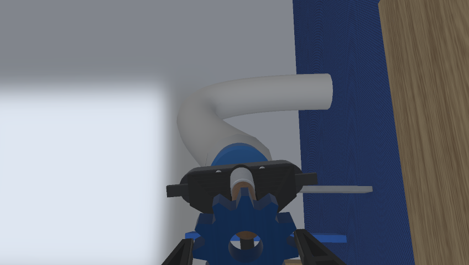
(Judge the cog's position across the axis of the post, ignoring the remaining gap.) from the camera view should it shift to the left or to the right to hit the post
to the right
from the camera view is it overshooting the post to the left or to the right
to the left
